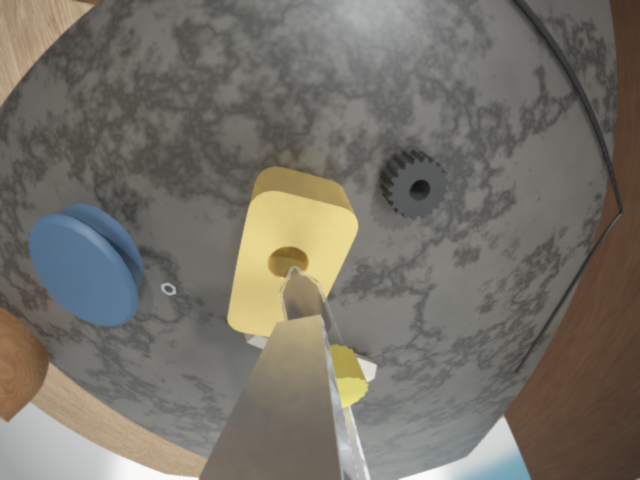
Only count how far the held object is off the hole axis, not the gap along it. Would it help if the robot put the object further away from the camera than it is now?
No
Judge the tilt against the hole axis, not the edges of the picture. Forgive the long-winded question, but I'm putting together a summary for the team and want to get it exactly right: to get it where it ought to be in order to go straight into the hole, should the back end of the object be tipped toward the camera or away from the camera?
Away
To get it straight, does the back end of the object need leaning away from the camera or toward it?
Away from the camera
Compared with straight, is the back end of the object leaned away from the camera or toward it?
Toward the camera
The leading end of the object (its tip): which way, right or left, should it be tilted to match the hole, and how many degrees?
Right, 8°
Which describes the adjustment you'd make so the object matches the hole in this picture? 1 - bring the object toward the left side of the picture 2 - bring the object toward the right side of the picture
1
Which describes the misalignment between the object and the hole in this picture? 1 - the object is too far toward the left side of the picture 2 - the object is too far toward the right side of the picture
2
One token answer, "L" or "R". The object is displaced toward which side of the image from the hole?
R
